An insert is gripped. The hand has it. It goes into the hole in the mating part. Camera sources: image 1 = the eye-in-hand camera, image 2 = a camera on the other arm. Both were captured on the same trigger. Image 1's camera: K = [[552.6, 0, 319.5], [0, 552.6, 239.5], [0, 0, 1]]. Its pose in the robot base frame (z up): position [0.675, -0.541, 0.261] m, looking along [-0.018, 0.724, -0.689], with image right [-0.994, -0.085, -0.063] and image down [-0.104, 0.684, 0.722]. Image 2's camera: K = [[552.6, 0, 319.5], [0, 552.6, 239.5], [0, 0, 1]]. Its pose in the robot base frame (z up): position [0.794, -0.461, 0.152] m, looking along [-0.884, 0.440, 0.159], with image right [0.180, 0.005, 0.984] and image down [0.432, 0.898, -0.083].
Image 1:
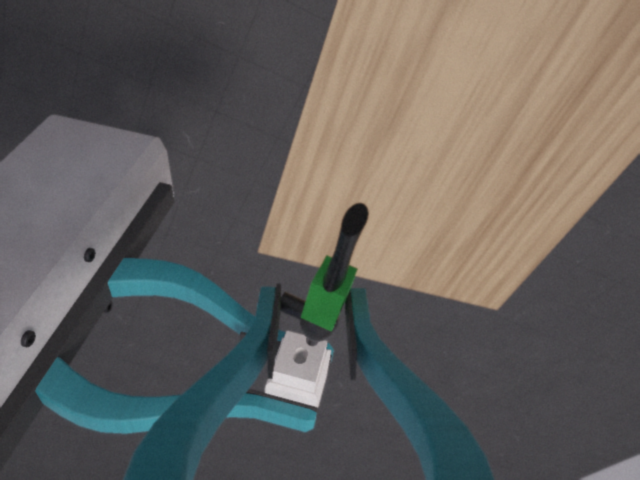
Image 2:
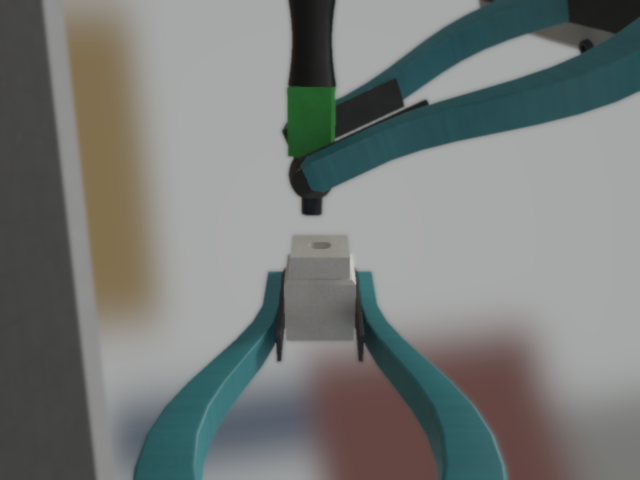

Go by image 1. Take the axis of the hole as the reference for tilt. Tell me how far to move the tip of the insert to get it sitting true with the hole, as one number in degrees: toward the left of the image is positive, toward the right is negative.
-6.3°
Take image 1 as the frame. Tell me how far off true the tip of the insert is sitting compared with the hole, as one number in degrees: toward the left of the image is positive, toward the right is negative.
6.3°
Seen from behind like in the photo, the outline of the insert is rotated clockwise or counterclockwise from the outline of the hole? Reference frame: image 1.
clockwise
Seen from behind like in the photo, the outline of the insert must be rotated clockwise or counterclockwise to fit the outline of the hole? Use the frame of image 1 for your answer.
counterclockwise
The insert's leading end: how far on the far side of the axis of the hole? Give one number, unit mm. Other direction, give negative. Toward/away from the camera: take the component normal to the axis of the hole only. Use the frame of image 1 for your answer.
1.6
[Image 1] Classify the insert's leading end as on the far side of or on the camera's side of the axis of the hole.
Far side
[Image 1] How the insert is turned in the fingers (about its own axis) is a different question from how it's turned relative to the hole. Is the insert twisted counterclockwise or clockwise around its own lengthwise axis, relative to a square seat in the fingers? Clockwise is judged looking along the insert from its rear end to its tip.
Clockwise
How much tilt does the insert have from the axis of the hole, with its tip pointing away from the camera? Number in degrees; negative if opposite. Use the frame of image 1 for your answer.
1.3
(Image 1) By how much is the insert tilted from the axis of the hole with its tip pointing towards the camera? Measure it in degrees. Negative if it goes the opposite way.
-1.3
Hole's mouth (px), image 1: (300, 355)
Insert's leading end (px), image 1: (313, 338)
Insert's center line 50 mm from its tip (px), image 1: (354, 221)
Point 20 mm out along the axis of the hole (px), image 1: (305, 316)
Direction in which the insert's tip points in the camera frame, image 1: [-0.19, 0.65, 0.74]
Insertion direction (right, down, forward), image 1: [-0.08, 0.68, 0.73]
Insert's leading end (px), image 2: (311, 213)
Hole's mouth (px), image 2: (320, 245)
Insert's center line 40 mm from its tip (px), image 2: (311, 41)
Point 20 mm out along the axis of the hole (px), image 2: (320, 168)
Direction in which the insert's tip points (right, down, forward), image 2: [-0.01, 0.94, 0.34]
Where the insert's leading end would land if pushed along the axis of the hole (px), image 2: (312, 240)
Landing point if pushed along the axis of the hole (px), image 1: (311, 352)
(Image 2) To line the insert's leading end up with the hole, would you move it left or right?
Right
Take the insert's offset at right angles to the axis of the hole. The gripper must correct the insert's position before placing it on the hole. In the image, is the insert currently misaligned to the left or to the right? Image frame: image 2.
To the left
